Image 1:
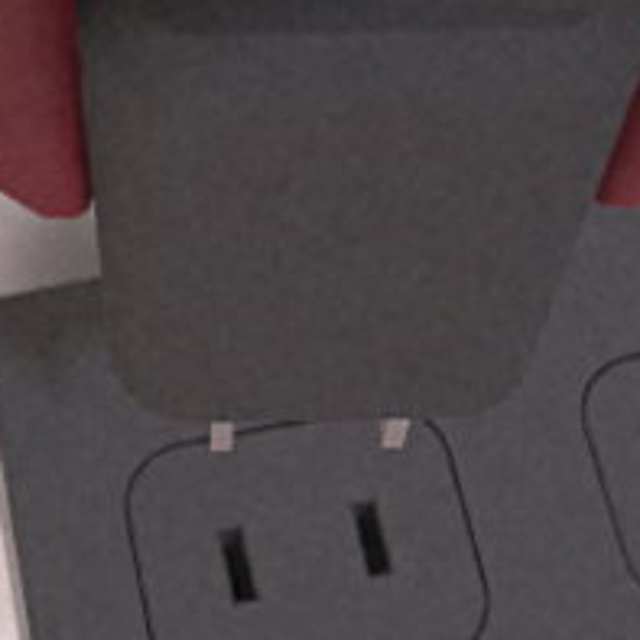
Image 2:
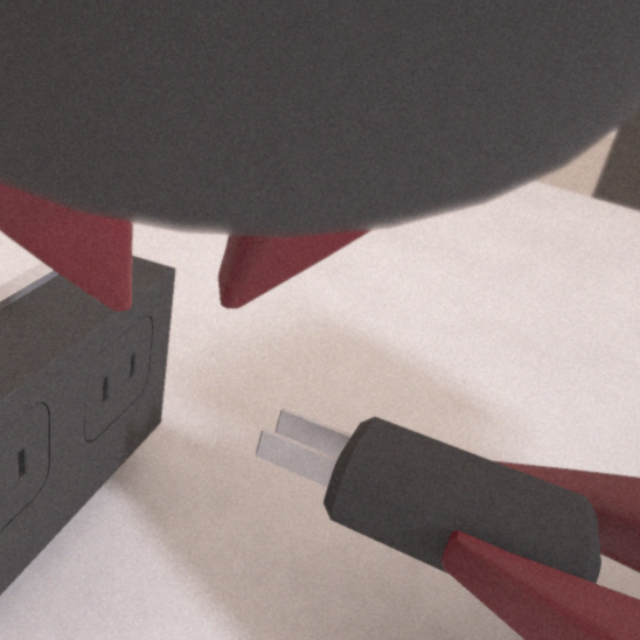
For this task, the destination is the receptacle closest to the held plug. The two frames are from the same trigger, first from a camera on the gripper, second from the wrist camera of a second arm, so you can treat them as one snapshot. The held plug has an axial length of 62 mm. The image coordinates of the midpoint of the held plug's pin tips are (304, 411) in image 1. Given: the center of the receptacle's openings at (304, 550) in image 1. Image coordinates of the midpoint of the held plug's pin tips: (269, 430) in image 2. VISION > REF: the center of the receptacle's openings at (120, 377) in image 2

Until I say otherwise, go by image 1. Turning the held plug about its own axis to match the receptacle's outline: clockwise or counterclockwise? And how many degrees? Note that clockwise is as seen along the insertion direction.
counterclockwise, 10°
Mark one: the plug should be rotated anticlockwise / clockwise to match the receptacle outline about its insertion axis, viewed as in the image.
anticlockwise
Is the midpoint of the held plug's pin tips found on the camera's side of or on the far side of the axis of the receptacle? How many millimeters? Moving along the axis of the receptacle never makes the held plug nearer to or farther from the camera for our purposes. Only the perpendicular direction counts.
camera's side, 0.6 mm
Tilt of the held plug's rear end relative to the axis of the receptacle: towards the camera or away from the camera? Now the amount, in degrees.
away, 1°
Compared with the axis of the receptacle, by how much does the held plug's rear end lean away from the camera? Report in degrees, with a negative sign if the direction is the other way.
1
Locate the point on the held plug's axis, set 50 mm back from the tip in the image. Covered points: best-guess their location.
(350, 57)
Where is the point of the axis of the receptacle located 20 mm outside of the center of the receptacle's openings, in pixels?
(315, 481)
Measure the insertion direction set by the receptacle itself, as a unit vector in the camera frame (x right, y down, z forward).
[0.02, 0.45, 0.90]
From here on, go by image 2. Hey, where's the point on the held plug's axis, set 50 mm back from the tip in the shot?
(516, 533)
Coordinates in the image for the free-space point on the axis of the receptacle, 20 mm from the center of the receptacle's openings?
(194, 406)
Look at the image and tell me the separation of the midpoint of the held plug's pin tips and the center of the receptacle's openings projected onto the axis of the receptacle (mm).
37.6 mm
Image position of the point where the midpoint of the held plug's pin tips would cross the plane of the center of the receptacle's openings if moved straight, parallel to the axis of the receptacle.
(123, 374)
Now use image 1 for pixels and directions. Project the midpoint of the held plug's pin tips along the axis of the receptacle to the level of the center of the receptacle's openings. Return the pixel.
(286, 553)
